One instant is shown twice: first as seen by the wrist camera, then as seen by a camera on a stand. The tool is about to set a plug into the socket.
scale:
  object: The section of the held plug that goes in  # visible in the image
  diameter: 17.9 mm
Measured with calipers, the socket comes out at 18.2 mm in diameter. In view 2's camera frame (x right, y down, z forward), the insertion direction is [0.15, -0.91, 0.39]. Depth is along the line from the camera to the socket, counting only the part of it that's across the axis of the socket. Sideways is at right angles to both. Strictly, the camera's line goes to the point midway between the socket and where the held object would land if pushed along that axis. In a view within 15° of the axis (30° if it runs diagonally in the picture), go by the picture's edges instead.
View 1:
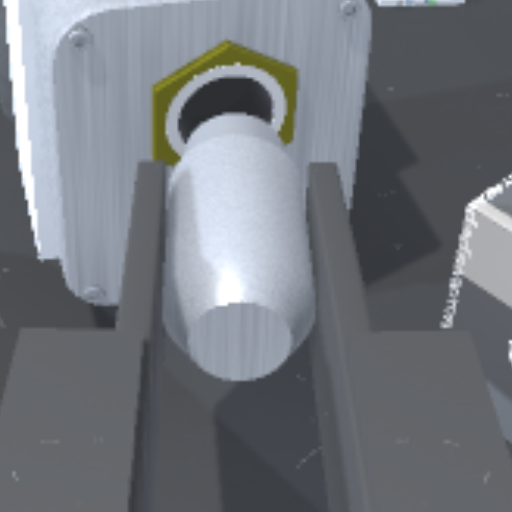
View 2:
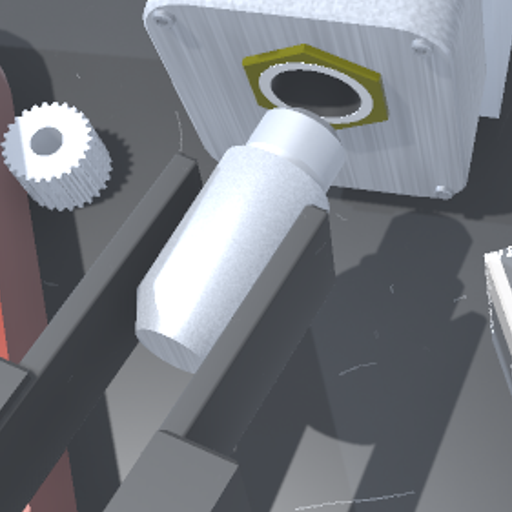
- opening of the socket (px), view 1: (226, 117)
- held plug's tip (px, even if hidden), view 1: (234, 149)
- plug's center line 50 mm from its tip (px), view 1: (239, 328)
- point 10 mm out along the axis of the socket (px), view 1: (241, 149)
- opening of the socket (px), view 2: (316, 94)
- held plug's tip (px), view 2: (310, 128)
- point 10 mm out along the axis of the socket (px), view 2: (305, 138)
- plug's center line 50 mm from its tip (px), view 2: (180, 338)
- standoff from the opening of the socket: 6.3 mm
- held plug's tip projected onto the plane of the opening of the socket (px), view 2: (317, 101)
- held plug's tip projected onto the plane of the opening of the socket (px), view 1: (225, 129)

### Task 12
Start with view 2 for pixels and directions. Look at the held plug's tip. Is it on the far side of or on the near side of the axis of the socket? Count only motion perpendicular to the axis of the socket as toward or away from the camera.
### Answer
far side

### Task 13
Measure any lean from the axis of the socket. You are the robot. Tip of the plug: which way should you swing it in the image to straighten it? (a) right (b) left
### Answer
b

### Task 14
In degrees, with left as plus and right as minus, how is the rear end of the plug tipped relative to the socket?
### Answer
+16°

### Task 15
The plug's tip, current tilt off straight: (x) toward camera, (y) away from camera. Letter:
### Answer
y

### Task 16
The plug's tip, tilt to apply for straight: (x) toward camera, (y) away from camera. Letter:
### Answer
x

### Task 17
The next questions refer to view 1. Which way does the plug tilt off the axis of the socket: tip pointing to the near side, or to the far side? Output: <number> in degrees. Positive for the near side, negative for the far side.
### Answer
-11

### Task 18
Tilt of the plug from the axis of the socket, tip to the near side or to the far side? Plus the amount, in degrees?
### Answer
far side, 11 deg
